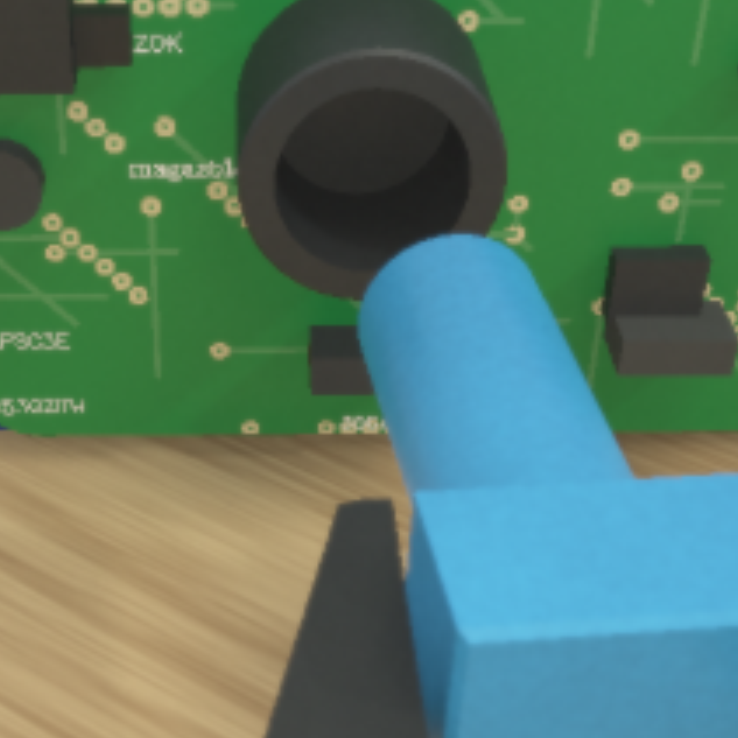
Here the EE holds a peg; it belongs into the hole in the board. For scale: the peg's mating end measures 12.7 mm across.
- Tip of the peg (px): (448, 317)
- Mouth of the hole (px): (372, 183)
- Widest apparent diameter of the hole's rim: 198 px
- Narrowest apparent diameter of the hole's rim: 180 px
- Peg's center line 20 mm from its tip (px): (516, 485)
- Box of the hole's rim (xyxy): [274, 89, 470, 270]
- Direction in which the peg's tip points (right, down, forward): [-0.10, -0.63, 0.77]
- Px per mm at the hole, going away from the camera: 11.9
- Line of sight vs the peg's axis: 33°
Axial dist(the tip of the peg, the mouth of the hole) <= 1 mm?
No
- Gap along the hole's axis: 17.0 mm
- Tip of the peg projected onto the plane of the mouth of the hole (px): (424, 206)
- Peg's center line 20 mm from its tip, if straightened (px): (484, 485)
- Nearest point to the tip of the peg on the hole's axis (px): (390, 292)
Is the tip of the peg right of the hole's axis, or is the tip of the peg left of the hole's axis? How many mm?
3.6 mm right
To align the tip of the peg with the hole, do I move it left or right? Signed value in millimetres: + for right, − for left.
-3.6
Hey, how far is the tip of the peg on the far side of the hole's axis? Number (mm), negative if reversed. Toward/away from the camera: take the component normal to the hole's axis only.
2.9
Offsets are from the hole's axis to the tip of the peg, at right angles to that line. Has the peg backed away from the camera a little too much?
Yes
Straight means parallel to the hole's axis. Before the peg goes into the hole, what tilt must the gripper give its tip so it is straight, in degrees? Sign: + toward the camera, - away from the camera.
-2°
